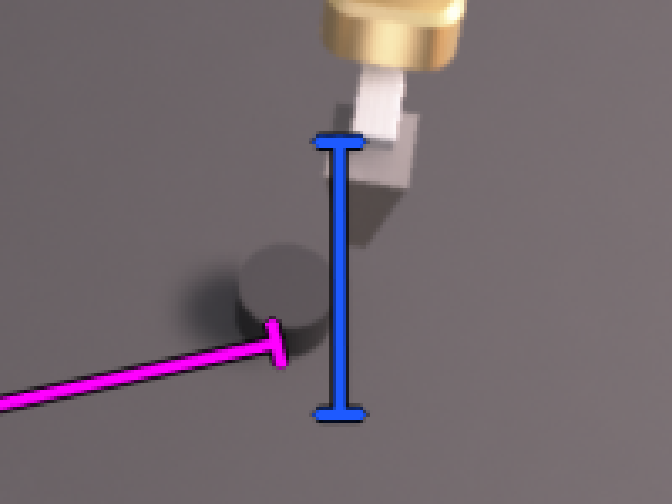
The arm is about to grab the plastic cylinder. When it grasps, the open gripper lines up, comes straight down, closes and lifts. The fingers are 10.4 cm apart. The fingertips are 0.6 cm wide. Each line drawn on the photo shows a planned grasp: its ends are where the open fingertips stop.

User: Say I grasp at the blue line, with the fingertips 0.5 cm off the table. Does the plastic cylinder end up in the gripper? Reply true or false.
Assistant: false
